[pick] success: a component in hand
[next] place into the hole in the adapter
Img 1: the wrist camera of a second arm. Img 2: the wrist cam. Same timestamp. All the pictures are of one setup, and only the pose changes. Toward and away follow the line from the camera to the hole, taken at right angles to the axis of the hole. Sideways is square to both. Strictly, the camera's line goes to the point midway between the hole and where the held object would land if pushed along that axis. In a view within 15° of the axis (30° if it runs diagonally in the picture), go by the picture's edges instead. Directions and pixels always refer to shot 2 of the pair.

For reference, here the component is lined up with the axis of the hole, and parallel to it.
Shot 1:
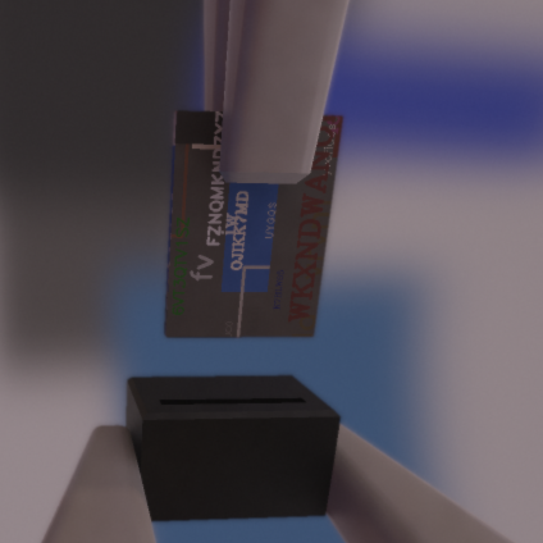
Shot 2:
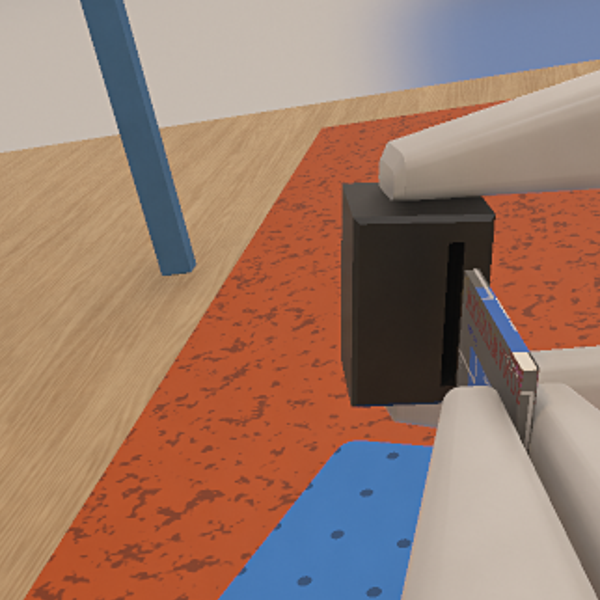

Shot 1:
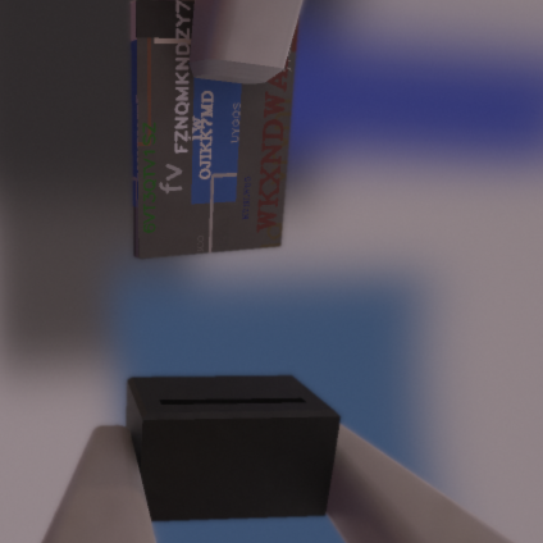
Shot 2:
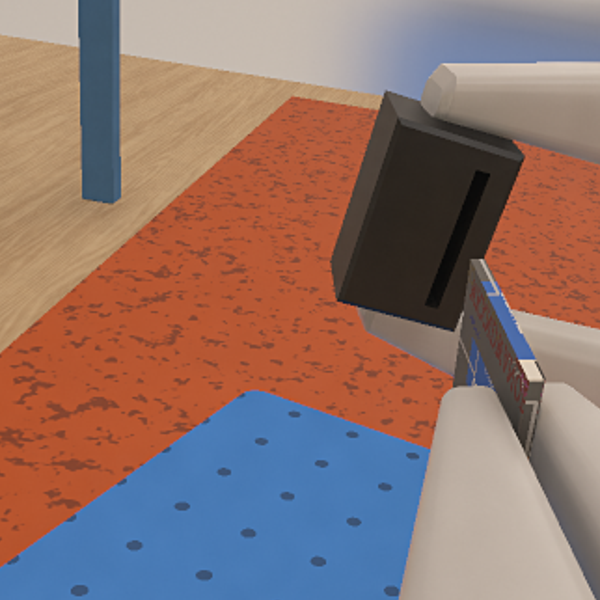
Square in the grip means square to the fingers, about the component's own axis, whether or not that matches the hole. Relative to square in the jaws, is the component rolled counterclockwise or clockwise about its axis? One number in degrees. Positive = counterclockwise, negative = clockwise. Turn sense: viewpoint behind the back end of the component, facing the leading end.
-3
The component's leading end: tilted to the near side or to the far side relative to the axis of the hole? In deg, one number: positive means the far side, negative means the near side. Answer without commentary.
-4
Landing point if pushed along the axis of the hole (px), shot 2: (441, 271)

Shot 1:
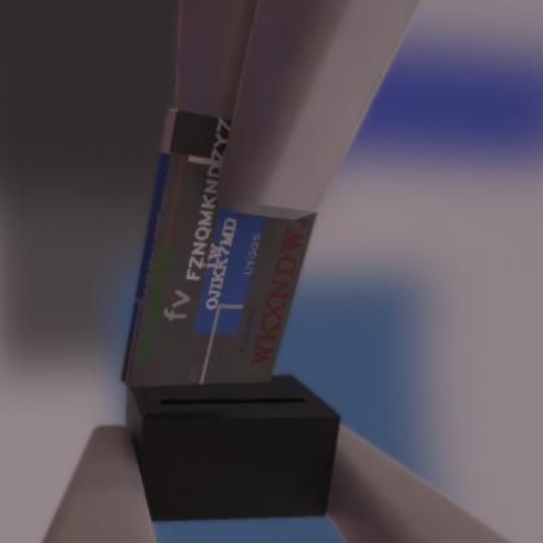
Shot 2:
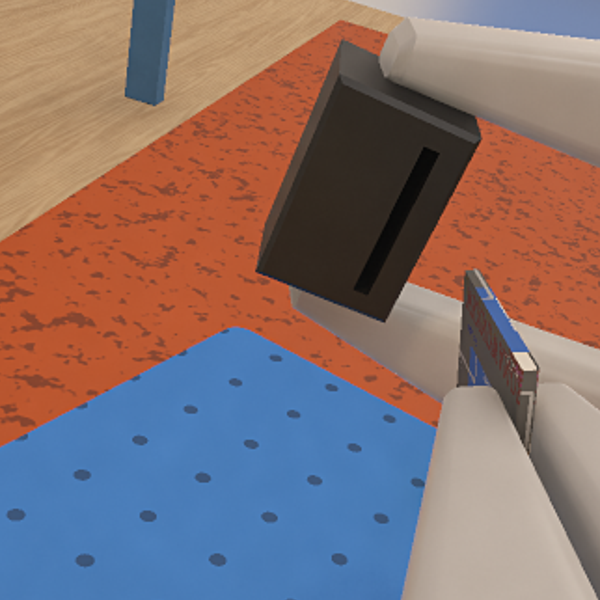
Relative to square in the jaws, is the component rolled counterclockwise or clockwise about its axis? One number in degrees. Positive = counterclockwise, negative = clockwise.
0
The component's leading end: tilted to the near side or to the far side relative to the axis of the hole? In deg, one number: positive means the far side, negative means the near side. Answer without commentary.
5
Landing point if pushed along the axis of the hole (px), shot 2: (461, 318)

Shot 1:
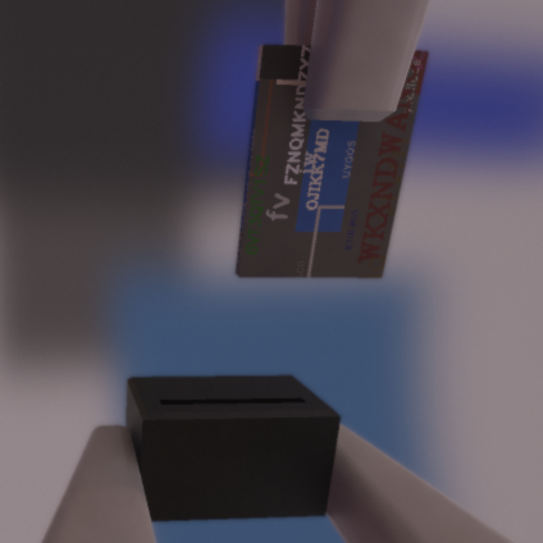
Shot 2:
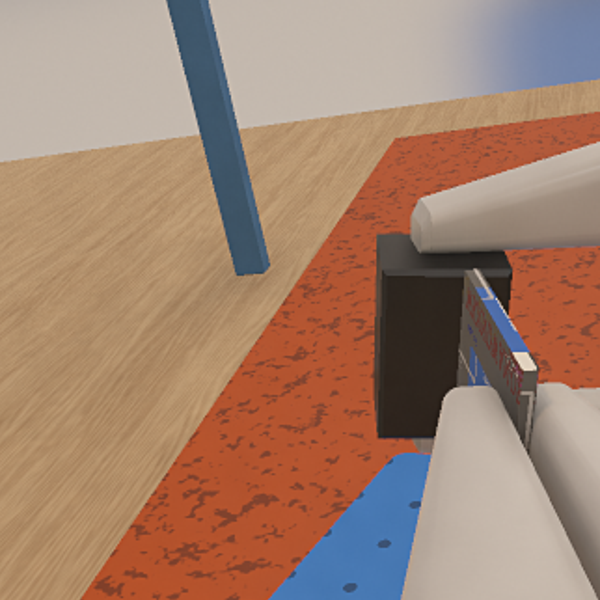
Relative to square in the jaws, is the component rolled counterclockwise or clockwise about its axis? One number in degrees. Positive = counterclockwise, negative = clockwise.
0
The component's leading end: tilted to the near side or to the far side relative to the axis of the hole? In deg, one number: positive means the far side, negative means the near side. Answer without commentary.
-2
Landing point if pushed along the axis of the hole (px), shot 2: (451, 296)

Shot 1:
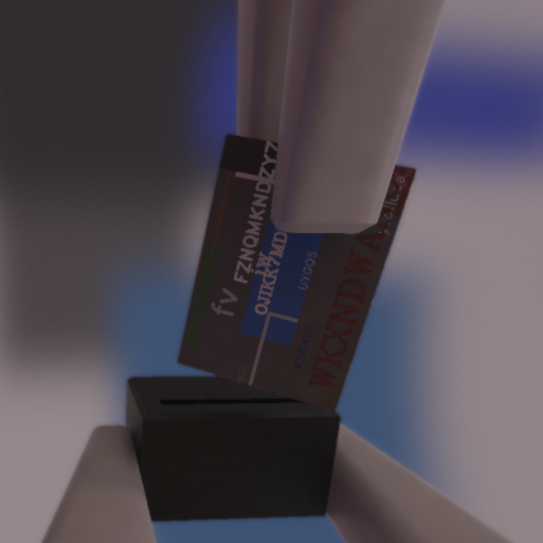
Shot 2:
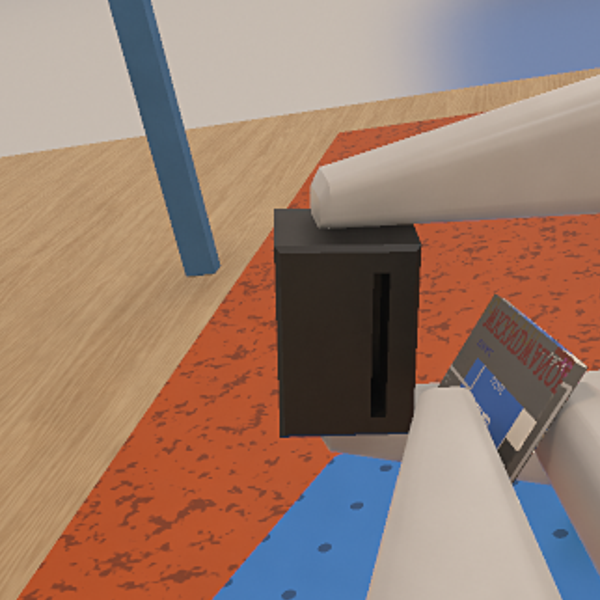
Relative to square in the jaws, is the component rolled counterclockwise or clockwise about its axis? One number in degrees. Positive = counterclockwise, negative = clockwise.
-30
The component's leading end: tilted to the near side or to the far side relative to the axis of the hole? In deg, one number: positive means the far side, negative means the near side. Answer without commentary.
6
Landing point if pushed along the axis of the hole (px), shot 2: (450, 348)

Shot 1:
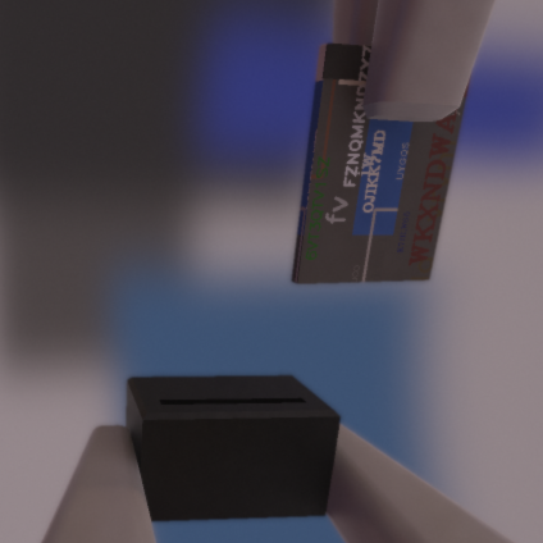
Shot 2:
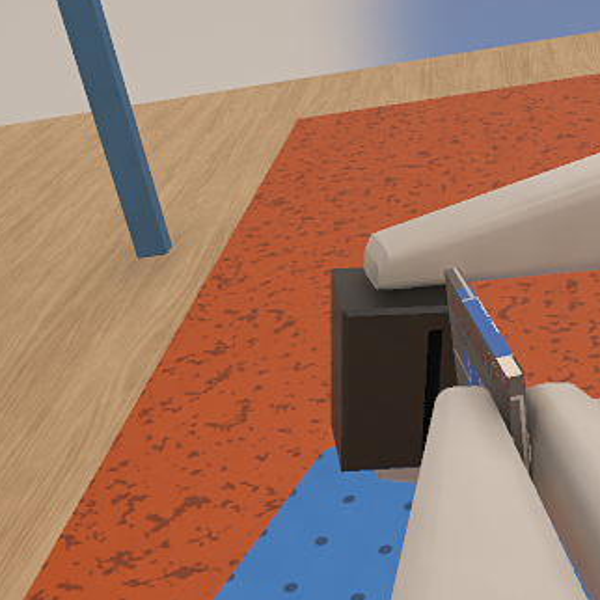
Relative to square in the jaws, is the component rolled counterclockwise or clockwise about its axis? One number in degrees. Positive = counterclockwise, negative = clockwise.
10
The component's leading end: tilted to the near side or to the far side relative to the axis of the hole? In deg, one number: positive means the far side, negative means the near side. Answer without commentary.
0
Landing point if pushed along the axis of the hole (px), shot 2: (433, 290)
